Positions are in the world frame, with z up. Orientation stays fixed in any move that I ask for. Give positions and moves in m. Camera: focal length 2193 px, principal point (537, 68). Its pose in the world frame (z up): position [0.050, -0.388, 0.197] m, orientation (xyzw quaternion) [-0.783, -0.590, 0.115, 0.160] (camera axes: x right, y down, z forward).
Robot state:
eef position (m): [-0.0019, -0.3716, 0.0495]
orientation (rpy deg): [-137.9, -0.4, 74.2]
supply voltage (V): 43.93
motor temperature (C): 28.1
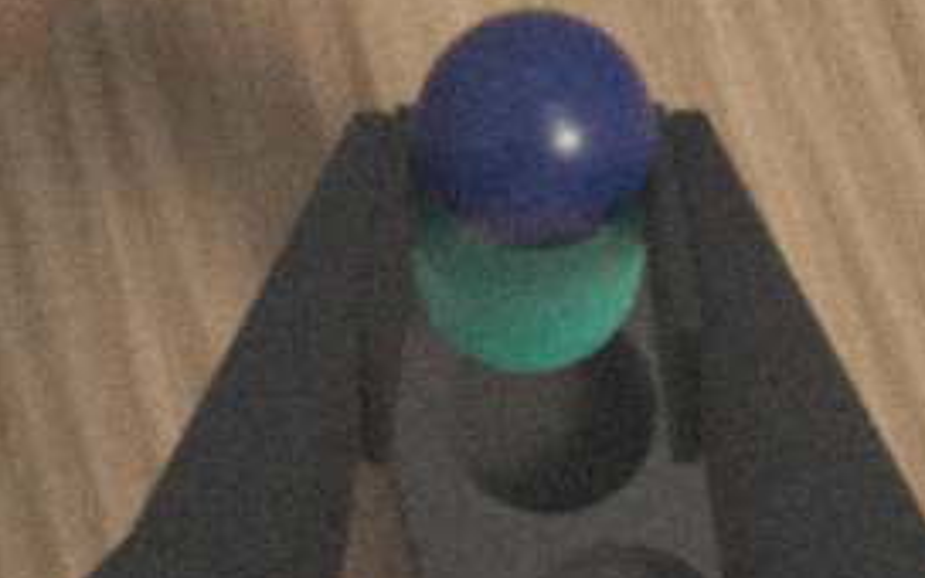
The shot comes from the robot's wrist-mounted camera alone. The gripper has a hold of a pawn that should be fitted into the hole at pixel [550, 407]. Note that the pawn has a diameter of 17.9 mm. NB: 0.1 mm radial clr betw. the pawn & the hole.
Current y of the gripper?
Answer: -0.3716
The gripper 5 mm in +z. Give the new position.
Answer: [-0.0019, -0.3716, 0.0545]
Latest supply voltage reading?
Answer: 43.93 V
